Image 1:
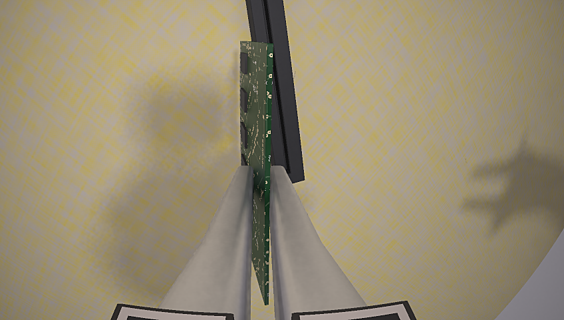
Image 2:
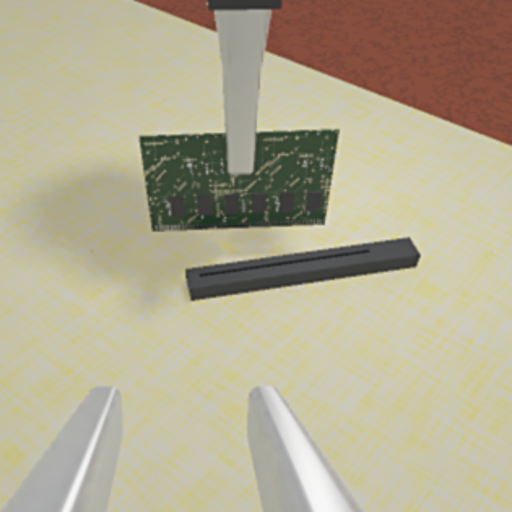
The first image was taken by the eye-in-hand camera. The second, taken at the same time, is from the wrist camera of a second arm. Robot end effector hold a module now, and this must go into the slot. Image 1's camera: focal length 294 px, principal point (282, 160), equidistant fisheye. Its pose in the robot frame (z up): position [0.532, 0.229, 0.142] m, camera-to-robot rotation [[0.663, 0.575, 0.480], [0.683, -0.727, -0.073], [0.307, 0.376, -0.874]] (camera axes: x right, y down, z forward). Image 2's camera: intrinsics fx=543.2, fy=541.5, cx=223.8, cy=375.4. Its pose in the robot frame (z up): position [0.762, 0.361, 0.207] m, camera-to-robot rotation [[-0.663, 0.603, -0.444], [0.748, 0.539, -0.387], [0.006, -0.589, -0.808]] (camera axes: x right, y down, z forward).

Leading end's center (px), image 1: (242, 145)
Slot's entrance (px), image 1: (276, 87)
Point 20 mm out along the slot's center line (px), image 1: (291, 94)
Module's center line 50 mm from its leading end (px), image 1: (265, 203)
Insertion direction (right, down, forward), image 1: [-0.31, -0.38, 0.87]
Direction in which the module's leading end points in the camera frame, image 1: [-0.26, -0.40, 0.88]
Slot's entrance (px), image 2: (286, 262)
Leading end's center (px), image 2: (238, 227)
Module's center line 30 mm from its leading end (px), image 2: (239, 176)
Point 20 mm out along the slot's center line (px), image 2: (290, 232)
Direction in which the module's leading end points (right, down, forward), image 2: [0.01, 0.62, 0.78]
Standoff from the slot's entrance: 8.8 mm
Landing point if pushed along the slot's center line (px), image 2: (238, 240)
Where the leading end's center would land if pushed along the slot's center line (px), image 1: (238, 139)
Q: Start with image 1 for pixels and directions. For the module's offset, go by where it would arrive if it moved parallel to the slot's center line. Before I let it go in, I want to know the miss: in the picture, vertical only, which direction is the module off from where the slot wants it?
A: Down
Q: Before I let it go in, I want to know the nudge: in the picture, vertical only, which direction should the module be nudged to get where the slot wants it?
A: Up
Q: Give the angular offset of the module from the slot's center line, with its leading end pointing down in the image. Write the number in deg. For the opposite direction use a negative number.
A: -0.9
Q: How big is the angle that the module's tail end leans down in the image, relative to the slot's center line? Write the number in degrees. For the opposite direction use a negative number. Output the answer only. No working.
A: +0.9
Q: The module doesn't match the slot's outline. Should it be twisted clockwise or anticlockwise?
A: anticlockwise
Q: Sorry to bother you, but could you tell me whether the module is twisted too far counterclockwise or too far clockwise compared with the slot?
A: Clockwise
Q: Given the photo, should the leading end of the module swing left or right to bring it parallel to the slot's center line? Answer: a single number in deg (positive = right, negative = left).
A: -2.7
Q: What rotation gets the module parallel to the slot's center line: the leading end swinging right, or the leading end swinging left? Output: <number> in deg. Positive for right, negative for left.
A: -2.7
